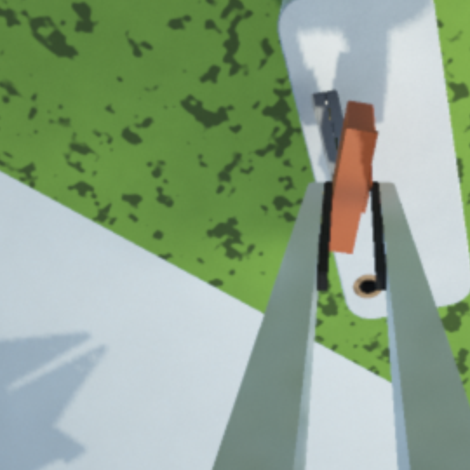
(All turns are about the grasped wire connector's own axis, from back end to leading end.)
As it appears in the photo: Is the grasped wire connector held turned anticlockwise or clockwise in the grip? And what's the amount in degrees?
10.1 deg clockwise
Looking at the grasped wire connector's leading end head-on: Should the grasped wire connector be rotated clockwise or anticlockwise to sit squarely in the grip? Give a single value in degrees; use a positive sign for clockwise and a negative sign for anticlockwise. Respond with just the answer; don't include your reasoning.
+10.1
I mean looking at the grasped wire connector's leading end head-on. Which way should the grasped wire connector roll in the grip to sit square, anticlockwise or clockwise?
clockwise
